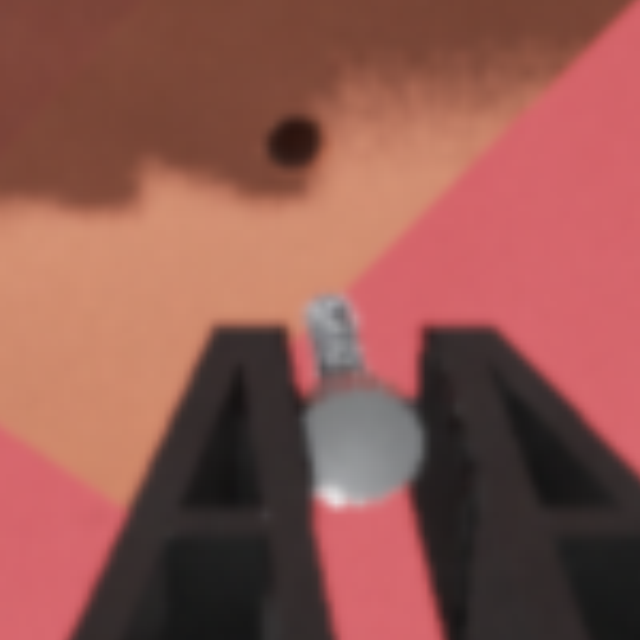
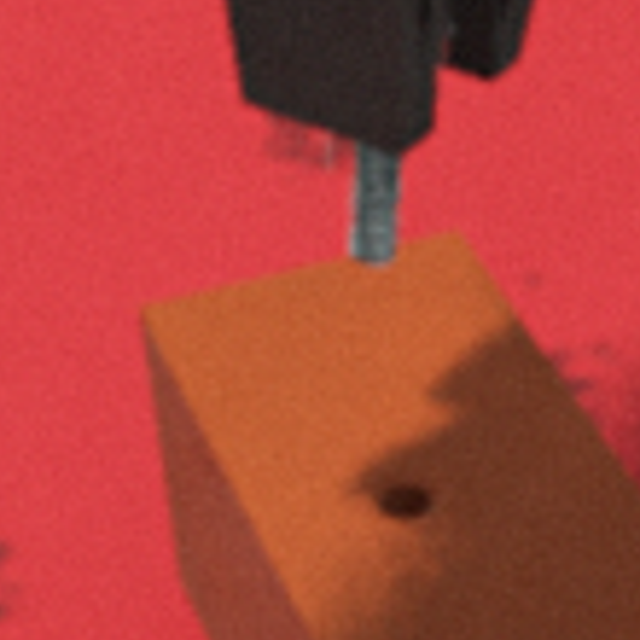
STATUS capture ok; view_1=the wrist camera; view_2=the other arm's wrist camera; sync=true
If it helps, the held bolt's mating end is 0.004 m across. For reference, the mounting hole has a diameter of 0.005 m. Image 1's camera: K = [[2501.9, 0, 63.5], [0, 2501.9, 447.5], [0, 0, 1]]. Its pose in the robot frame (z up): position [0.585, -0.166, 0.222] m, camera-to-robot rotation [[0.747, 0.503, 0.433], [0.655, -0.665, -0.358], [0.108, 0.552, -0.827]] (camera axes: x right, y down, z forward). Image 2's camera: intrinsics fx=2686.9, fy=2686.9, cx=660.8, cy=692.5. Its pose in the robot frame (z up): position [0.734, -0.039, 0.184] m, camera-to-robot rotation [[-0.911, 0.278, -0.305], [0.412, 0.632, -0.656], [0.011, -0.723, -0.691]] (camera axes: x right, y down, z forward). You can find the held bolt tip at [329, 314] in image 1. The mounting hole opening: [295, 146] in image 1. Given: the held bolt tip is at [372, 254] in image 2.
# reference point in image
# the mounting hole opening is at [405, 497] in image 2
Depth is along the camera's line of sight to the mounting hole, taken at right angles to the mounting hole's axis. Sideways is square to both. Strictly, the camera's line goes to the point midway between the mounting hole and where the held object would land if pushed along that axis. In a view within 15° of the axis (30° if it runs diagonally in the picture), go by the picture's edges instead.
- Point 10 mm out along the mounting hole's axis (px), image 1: [318, 202]
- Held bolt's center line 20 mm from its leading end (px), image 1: [355, 440]
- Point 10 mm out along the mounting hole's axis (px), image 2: [399, 406]
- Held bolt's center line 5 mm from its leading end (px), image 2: [376, 200]
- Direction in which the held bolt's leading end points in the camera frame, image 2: [-0.12, 0.76, 0.64]
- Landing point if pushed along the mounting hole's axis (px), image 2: [389, 478]
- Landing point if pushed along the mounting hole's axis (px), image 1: [275, 173]
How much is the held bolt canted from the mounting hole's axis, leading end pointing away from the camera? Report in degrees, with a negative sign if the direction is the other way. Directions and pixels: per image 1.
6
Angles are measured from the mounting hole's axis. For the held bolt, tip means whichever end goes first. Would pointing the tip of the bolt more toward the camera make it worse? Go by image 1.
No
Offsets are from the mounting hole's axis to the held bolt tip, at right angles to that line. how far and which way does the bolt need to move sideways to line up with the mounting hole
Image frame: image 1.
2 mm right
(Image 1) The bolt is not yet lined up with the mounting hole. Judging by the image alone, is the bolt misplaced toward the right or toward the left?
Toward the left
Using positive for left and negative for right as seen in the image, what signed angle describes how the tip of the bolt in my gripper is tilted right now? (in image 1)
-4°
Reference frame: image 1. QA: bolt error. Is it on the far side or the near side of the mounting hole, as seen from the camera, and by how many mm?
Far side, 2 mm
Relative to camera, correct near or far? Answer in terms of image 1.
Near
